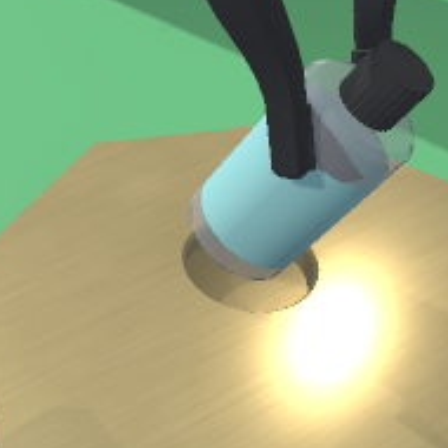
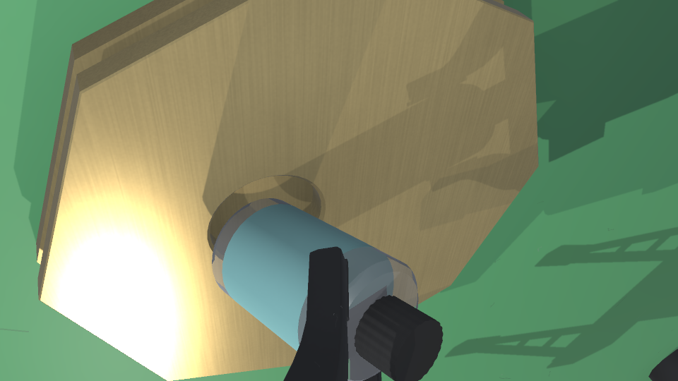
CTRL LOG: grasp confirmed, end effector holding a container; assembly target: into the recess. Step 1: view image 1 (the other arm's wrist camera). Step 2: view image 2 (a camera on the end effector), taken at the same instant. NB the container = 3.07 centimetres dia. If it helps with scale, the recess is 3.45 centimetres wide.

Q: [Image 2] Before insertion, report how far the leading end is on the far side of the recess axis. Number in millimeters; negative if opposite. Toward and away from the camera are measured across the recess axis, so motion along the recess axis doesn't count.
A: 1

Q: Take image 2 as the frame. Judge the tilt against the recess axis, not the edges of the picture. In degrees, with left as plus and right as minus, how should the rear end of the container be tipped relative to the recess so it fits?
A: +22°

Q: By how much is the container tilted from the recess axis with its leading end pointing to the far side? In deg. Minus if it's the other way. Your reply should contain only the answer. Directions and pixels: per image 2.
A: 13

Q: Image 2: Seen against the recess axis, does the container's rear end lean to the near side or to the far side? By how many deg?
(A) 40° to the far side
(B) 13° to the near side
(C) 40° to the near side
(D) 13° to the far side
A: B
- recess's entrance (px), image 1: (250, 261)
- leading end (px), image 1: (234, 236)
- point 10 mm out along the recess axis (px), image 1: (257, 234)
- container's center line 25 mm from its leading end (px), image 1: (294, 176)
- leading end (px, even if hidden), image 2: (256, 246)
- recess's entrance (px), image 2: (268, 223)
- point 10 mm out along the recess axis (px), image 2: (279, 247)
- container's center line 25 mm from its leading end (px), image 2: (310, 281)
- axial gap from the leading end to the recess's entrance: 6 mm
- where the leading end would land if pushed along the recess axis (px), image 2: (250, 233)
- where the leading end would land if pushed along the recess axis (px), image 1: (230, 251)
